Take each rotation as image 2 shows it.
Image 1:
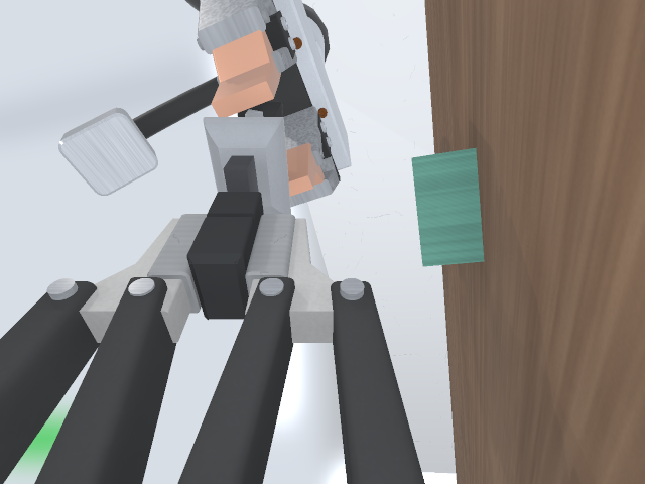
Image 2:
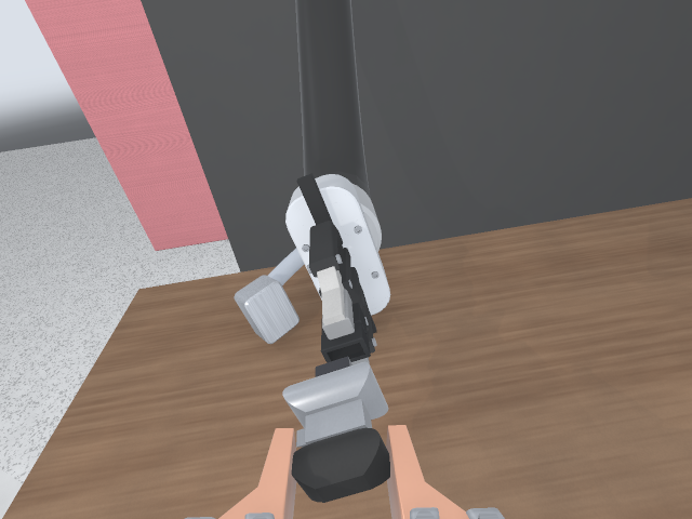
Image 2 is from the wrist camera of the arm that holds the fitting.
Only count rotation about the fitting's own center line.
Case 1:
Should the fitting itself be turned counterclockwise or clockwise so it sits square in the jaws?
clockwise
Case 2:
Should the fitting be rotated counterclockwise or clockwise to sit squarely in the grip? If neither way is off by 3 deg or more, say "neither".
clockwise
